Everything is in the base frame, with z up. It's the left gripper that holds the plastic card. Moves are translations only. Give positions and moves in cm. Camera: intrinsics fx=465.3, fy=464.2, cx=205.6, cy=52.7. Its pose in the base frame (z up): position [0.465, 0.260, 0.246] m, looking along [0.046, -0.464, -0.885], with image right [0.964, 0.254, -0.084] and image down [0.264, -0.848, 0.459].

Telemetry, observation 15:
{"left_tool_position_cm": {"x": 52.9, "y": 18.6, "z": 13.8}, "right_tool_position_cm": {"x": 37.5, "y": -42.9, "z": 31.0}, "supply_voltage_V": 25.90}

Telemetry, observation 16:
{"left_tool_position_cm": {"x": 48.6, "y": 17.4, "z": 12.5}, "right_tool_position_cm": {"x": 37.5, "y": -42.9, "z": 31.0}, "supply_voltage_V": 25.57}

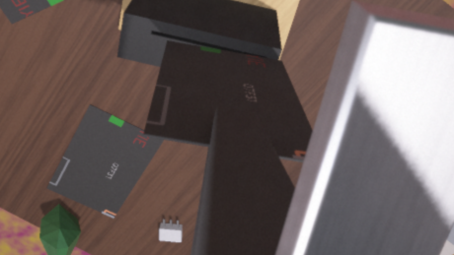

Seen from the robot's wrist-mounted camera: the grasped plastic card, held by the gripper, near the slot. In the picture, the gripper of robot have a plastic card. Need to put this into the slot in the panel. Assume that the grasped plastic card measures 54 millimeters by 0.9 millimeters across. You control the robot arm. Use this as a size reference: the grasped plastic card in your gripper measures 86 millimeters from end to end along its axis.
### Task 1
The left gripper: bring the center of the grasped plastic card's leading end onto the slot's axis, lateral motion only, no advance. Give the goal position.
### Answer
{"x": 47.8, "y": 17.4, "z": 12.5}
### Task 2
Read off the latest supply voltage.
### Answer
25.57 V
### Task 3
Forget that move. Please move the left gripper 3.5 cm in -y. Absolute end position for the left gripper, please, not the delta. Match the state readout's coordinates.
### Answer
{"x": 48.6, "y": 13.9, "z": 12.5}
